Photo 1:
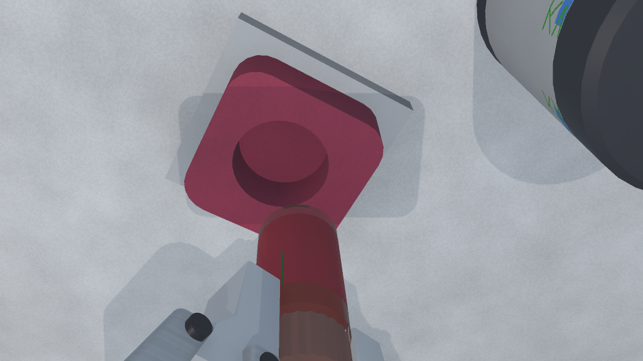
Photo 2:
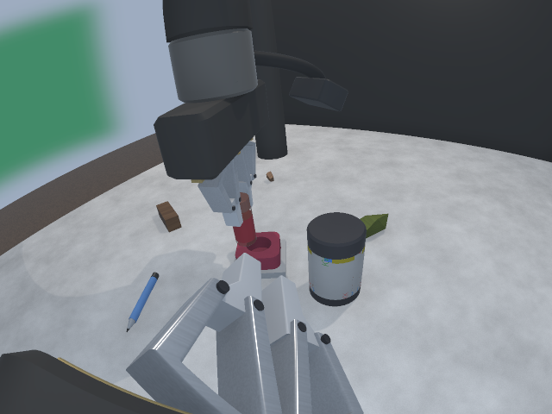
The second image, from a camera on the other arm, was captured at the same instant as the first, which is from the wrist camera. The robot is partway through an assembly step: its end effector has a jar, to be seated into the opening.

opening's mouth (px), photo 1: (280, 165)
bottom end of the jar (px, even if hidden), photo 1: (297, 233)
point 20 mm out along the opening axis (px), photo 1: (276, 198)
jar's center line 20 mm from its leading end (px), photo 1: (299, 277)
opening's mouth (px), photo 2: (258, 244)
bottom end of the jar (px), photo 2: (246, 240)
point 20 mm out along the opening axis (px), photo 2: (256, 230)
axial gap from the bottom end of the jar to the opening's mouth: 14 mm
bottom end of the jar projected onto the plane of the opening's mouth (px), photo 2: (248, 251)
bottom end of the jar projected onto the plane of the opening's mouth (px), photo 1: (299, 208)
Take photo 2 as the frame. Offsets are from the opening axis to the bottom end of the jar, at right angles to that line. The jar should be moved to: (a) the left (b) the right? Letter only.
b
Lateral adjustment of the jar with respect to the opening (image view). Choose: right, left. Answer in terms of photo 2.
Right
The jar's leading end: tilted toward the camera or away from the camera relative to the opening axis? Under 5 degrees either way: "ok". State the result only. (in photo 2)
ok
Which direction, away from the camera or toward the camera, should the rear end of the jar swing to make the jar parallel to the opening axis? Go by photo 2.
away
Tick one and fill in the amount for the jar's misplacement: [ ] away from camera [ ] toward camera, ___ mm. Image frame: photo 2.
Toward camera, 10 mm
